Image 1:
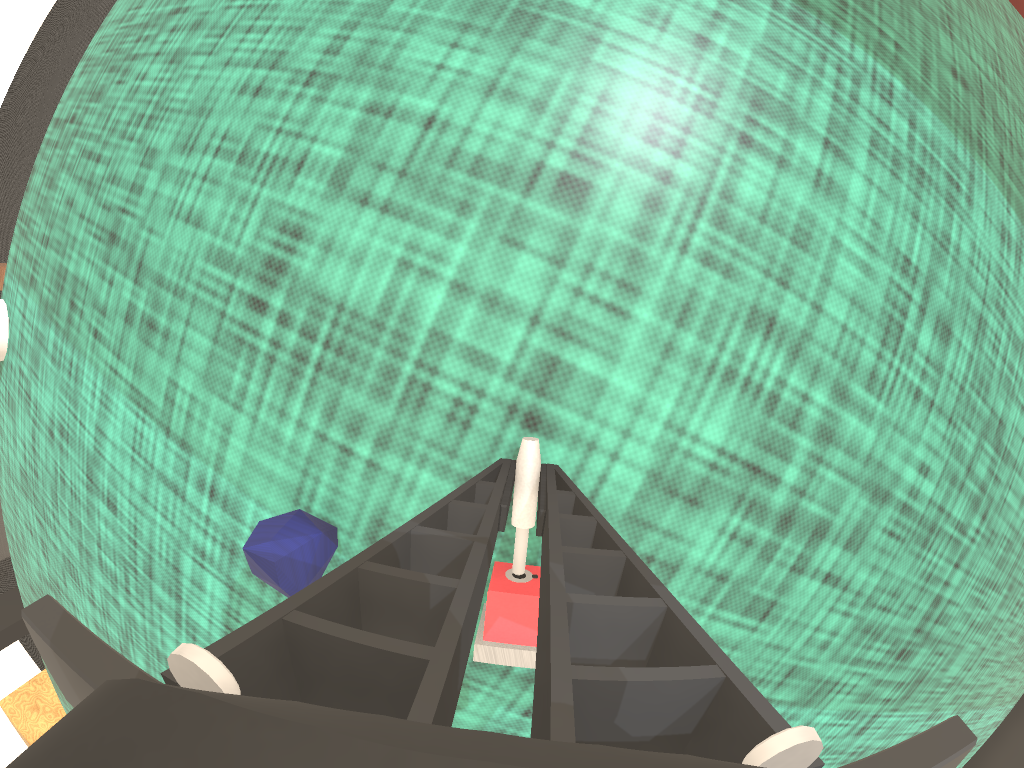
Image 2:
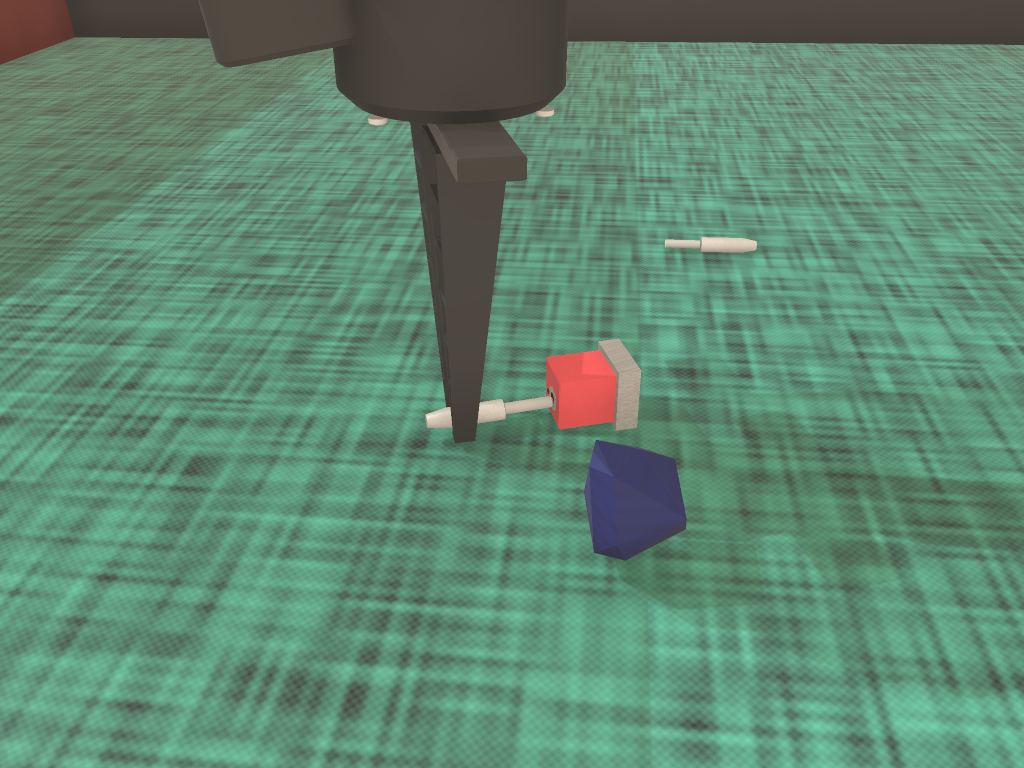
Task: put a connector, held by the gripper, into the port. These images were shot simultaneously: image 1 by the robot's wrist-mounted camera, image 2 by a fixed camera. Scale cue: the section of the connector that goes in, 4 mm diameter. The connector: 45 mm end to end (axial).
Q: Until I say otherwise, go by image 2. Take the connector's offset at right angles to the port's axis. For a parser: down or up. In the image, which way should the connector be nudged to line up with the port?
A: up
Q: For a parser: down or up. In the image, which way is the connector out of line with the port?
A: down
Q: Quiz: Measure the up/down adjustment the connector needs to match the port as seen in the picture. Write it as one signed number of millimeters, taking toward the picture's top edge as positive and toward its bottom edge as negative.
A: +1.0 mm
